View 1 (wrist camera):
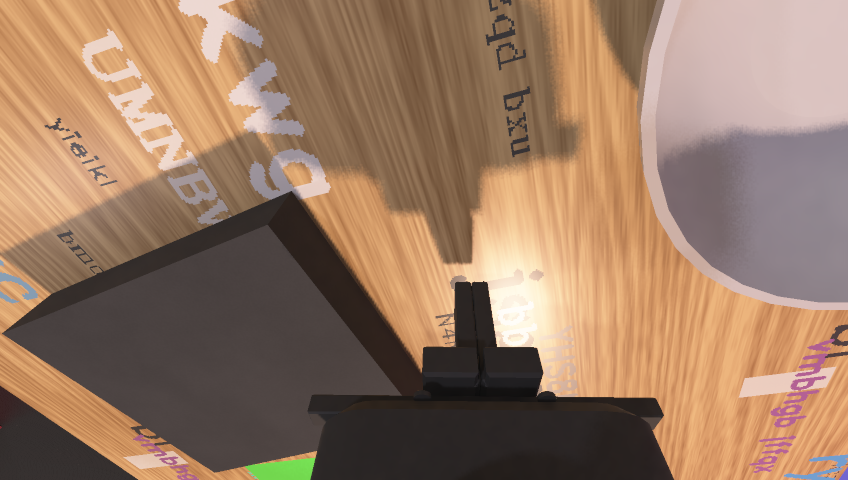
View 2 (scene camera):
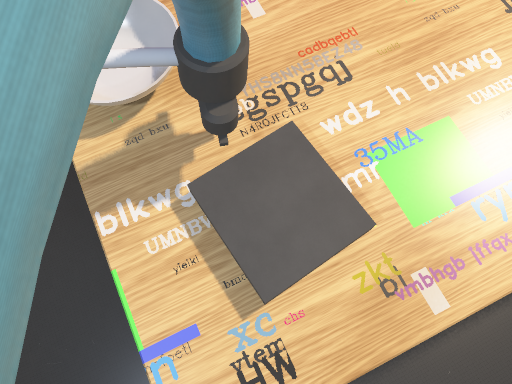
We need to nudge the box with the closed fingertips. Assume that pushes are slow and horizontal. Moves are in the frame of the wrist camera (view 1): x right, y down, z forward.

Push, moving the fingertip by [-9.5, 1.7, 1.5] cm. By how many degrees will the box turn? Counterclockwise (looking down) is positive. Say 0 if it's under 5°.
10

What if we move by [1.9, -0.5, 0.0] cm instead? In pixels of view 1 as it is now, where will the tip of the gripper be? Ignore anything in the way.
[518, 285]

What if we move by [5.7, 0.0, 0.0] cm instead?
[613, 297]
